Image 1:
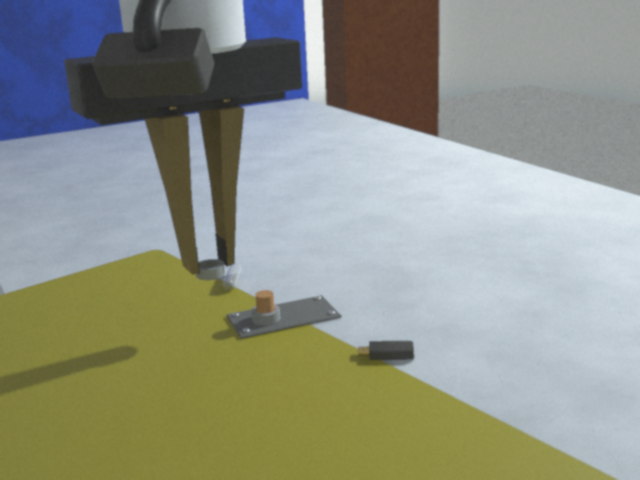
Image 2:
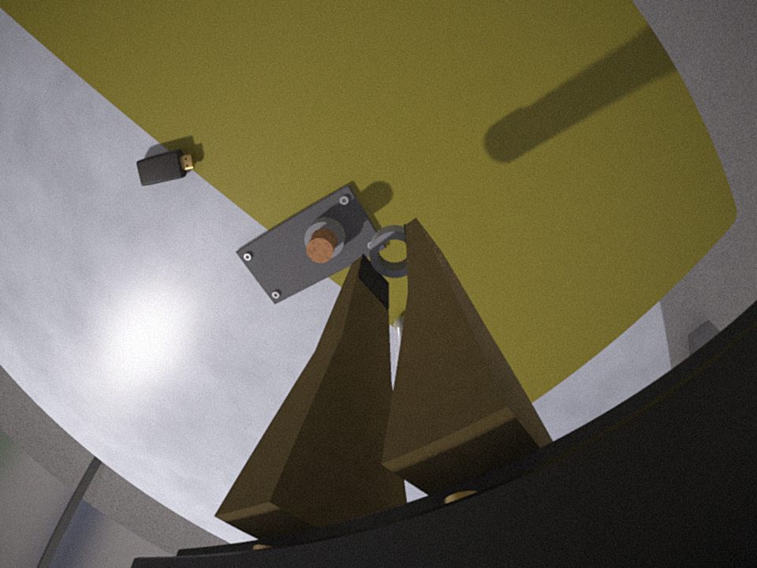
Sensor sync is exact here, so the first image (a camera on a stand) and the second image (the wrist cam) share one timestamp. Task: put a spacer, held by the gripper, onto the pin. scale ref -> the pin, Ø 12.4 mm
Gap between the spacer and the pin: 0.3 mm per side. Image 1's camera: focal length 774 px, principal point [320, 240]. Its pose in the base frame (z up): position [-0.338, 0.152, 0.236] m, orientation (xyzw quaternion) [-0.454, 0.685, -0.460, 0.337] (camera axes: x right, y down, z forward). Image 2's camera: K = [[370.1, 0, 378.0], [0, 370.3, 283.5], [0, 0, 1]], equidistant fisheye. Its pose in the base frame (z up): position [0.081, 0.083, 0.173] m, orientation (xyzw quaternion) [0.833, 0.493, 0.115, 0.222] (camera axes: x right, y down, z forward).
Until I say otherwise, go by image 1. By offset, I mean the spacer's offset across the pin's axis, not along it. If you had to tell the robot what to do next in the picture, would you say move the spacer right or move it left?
I'd say move it right.
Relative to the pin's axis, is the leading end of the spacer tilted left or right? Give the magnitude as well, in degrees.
0.0 degrees
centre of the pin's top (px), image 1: [264, 293]
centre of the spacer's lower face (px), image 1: [210, 274]
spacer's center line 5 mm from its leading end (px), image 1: [209, 267]
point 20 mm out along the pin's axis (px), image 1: [262, 266]
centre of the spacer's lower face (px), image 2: [394, 247]
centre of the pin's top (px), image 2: [319, 250]
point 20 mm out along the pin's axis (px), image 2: [311, 270]
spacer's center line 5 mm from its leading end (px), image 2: [394, 252]
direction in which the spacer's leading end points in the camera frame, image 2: [0.03, -0.48, 0.88]
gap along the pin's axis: 17.3 mm
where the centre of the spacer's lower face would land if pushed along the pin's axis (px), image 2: [394, 232]
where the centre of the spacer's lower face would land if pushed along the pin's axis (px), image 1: [212, 298]
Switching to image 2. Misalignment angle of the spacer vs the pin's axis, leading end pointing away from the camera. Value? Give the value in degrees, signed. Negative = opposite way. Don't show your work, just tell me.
0.0
